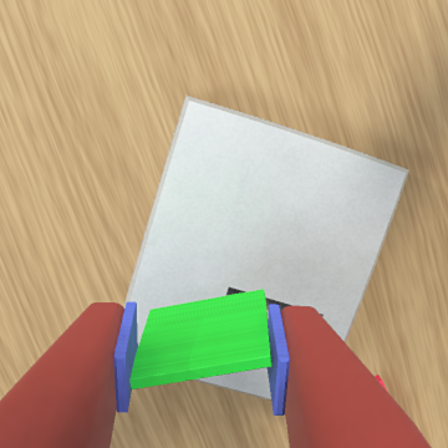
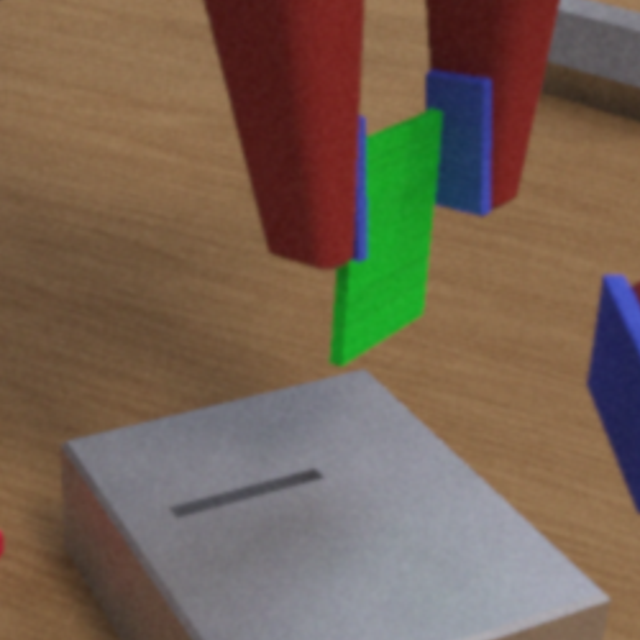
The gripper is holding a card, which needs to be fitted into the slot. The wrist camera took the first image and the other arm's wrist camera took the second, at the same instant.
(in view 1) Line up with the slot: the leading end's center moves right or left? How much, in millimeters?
14.3 mm right
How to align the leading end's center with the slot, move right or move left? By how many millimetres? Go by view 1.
14.3 mm right
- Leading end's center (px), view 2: (378, 339)
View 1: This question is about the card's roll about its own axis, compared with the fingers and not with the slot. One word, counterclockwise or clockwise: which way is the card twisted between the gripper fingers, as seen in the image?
counterclockwise
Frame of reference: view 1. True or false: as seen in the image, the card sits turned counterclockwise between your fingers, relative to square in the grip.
True
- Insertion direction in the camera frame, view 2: [-0.02, 0.87, 0.50]
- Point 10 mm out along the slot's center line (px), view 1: (280, 319)
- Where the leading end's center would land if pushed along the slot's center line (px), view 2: (367, 472)
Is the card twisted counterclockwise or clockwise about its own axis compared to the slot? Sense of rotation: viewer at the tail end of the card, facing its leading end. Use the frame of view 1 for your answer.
Counterclockwise
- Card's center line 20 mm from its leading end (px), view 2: (389, 209)
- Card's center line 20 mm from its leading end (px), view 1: (202, 343)
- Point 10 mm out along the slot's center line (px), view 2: (249, 437)
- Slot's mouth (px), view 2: (247, 492)
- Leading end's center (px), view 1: (207, 303)
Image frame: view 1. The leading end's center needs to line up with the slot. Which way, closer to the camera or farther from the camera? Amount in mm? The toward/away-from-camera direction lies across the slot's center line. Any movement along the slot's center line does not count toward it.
13.0 mm farther
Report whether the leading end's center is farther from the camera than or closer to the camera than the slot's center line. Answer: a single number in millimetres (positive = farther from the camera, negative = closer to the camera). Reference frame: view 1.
-13.0
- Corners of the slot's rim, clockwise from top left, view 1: (228, 286), (323, 314), (319, 325), (225, 297)
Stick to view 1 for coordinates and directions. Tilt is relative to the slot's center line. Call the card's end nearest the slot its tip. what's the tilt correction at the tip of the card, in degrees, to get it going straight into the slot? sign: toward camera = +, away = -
-2°
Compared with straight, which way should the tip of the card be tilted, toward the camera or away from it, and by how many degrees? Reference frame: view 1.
Away from the camera, 2°
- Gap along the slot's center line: 23.8 mm
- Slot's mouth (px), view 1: (275, 306)
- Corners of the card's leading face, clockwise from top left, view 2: (329, 364), (411, 312), (423, 315), (341, 368)
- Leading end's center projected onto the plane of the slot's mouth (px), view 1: (203, 273)
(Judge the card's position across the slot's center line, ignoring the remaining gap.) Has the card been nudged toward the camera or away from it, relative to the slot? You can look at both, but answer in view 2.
Away from it
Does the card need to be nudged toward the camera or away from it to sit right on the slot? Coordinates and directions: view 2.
Toward it
